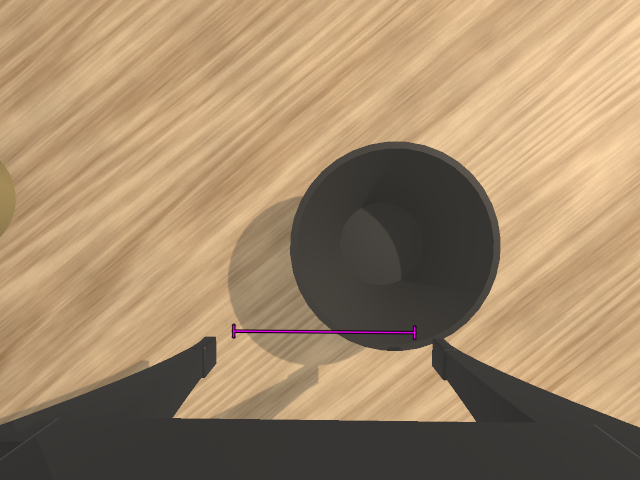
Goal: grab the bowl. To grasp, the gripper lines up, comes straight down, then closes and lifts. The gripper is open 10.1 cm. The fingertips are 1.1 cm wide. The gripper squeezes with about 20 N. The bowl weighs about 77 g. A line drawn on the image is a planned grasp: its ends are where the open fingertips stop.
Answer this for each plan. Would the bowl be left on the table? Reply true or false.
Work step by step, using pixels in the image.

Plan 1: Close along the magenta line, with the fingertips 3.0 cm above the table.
Open fingertips: [233, 331] and [414, 332]
Way in: a finger hits the bowl at [422, 345].
Answer: true
